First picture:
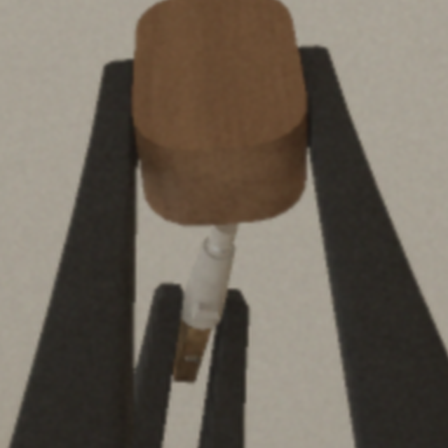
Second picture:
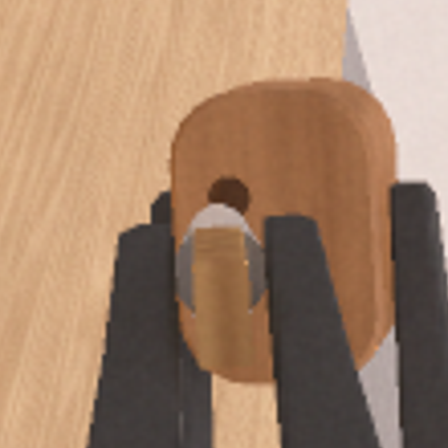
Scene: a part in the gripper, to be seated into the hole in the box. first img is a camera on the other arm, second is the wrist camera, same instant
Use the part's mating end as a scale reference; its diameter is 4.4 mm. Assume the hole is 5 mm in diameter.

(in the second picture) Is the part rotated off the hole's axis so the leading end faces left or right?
Left
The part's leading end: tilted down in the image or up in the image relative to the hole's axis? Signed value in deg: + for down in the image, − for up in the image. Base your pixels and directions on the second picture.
-0.6
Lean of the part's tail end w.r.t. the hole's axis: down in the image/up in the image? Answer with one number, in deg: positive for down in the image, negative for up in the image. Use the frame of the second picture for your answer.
0.6
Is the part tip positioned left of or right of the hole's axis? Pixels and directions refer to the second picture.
Right
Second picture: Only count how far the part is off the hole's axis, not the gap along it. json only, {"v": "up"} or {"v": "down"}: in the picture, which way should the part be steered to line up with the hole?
{"v": "down"}
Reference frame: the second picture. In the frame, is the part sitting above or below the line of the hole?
Above
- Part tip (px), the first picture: (225, 224)
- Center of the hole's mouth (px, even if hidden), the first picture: (252, 116)
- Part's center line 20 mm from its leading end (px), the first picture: (203, 299)
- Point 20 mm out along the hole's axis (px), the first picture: (256, 201)
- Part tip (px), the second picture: (217, 225)
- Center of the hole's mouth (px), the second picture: (229, 197)
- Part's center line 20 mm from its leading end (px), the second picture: (220, 266)
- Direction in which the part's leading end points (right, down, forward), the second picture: [-0.05, -0.06, 1.00]
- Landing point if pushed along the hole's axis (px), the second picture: (274, 187)
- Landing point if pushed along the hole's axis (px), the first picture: (218, 113)
